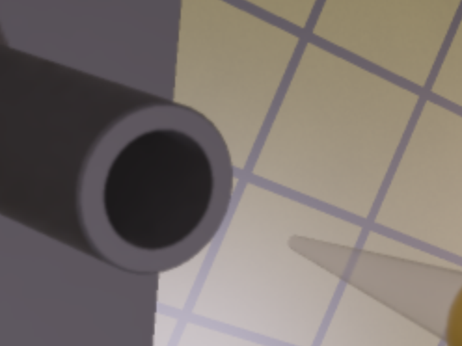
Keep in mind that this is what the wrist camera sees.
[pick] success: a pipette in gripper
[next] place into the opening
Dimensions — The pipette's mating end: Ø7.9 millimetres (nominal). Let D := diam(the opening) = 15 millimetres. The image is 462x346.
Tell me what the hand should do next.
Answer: It's lined up and straight, so guide it straight in.
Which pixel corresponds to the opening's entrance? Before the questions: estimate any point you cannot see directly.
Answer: (160, 189)
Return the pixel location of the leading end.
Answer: (293, 242)
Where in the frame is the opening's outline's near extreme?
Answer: (108, 169)
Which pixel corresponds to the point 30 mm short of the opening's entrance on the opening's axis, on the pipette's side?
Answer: (318, 252)
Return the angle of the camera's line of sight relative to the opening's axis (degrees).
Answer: 36
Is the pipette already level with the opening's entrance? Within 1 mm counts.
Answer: No
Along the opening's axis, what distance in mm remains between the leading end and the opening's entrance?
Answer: 27.4 mm
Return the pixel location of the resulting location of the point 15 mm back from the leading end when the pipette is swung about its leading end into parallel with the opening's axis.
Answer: (384, 278)
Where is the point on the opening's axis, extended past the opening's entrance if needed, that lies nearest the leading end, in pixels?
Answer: (303, 246)
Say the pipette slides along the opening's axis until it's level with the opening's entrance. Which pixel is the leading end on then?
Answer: (149, 185)
